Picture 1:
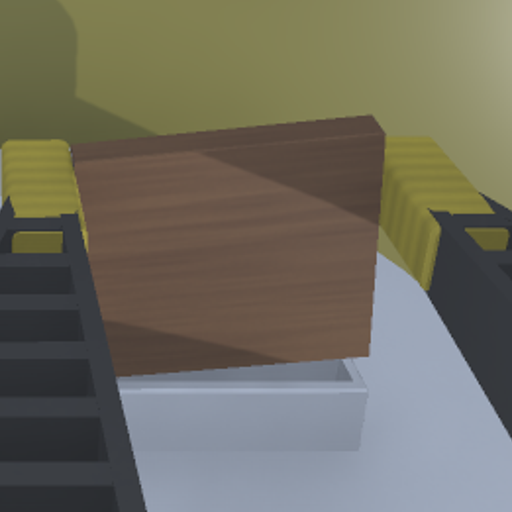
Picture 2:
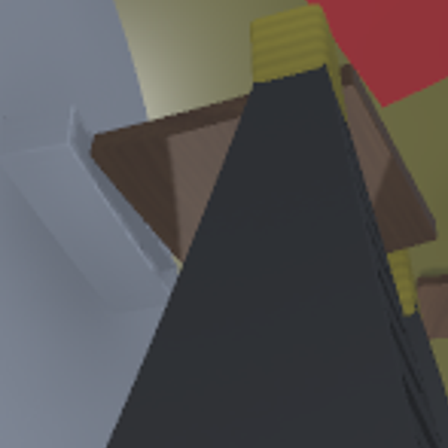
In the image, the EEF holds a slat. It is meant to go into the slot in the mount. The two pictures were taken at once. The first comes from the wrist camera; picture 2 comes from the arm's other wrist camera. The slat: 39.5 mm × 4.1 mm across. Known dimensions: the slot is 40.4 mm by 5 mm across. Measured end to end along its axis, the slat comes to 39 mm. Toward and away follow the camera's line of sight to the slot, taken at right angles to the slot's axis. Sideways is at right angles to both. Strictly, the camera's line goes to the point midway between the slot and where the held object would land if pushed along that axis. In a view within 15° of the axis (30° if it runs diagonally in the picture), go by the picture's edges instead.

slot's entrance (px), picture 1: [209, 368]
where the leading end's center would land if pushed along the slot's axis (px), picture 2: [132, 225]
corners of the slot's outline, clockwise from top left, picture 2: [77, 118], [174, 268], [174, 291], [74, 142]
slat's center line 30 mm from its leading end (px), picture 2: [338, 177]
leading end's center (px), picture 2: [154, 221]
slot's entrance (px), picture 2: [129, 212]
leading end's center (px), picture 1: [225, 357]
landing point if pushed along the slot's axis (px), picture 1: [223, 376]
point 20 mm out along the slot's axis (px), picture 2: [252, 185]
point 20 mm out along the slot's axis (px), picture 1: [220, 257]

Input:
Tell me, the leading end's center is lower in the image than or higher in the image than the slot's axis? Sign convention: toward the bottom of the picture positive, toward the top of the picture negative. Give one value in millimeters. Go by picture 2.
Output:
2.2

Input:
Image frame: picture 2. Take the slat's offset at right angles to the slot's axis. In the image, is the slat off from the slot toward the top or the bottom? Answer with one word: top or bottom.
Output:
bottom

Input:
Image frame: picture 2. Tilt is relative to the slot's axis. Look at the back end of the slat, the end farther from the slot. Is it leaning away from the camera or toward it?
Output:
Toward it

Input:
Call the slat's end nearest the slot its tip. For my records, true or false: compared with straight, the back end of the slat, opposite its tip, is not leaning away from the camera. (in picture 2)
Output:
True

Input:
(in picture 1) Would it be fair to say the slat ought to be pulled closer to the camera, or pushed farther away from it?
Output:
pushed

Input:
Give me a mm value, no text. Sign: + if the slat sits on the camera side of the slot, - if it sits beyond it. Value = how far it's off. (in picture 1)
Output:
0.9
